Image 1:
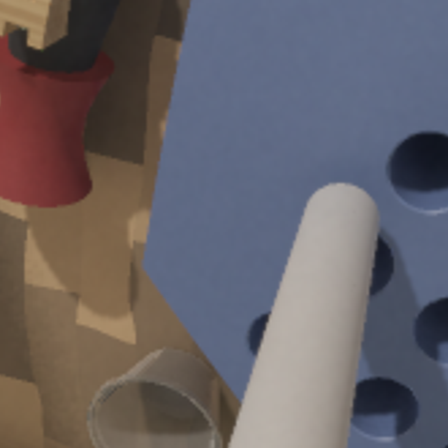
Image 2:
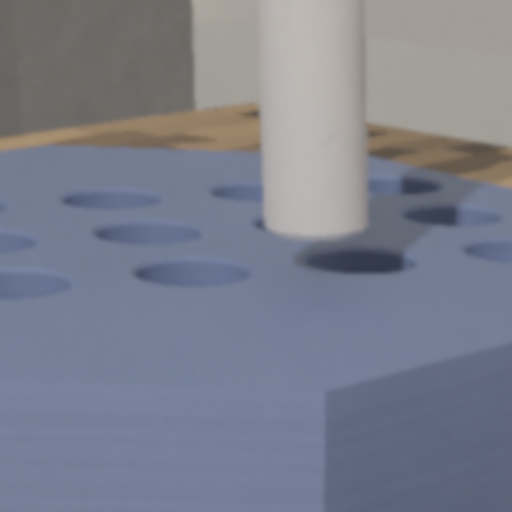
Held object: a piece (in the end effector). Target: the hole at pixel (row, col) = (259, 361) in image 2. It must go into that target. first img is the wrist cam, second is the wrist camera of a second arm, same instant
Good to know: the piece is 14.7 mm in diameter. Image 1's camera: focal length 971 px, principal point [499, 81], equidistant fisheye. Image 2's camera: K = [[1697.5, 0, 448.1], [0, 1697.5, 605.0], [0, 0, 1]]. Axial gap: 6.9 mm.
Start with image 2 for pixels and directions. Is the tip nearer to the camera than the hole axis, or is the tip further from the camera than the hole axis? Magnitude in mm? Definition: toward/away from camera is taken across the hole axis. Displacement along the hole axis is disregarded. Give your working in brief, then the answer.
Image 2: tip at [316, 231], hole at [361, 259]
Image 1: tip at [342, 216], hole at [353, 264]
Let g be the gap along the axis, d the offset away from image 2's camera, and s the offset to the right in image 2
s ≈ -6.6 mm
In image 2 it looks 3.8 mm out along the axis: 0.97 g + 0.23 d = 3.8
In image 1 it looks -4.6 mm across the axis (right is positive): 0.74 d - 0.67 s = -4.6
Solving: g = 6.8 mm, d = -12.2 mm
So: Nearer, 12.2 mm
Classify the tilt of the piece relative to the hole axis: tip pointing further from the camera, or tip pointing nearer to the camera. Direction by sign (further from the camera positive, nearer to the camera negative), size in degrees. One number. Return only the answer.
-1
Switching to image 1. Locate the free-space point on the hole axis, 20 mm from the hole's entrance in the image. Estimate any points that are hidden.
[341, 311]
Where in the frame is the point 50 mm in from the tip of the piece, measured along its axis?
[310, 350]
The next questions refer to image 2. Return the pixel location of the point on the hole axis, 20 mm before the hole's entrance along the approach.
[363, 124]
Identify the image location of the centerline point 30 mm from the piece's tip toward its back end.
[310, 9]
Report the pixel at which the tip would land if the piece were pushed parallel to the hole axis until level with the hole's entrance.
[316, 279]
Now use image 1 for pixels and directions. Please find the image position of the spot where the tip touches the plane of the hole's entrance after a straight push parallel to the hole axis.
[347, 202]
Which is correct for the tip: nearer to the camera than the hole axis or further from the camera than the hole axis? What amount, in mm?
Nearer, 13.0 mm
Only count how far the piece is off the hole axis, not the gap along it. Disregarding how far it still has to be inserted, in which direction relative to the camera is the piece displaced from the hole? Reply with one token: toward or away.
toward
